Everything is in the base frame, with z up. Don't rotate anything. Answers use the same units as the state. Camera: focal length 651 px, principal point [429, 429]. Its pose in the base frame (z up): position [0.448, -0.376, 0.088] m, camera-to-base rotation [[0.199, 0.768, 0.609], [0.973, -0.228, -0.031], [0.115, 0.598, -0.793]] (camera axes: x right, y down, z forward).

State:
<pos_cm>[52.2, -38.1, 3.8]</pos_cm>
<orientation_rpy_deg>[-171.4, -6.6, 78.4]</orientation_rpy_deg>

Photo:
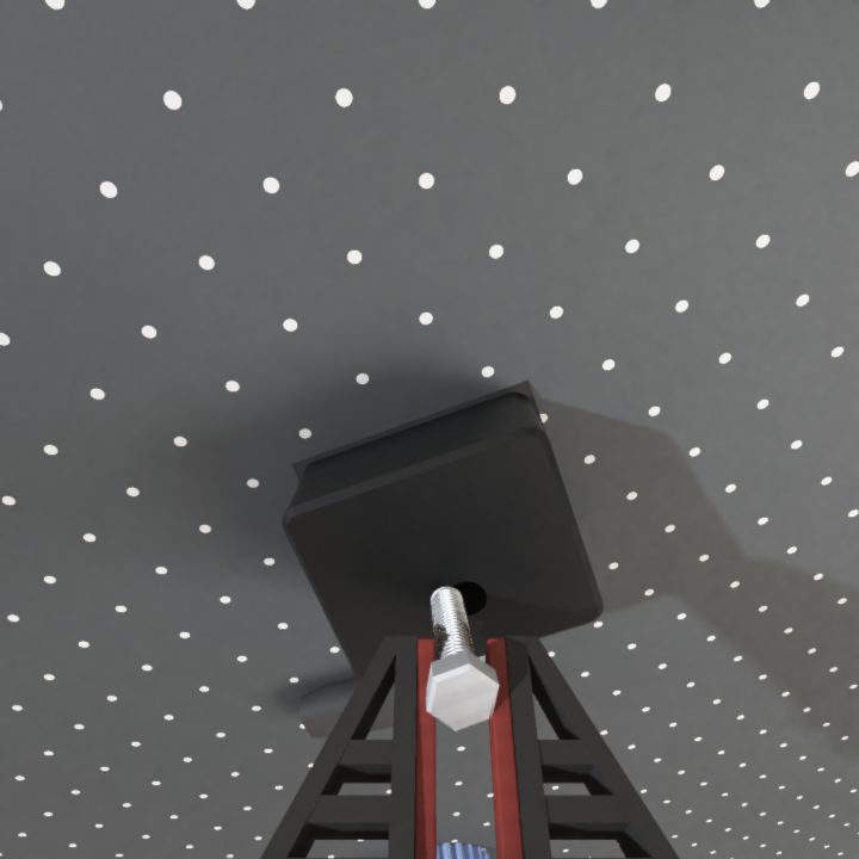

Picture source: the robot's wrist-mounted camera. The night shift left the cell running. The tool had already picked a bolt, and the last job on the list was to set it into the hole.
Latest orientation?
[-171.4, -6.6, 78.4]
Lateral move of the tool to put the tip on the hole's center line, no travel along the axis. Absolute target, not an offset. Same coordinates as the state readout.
[52.3, -37.8, 3.8]
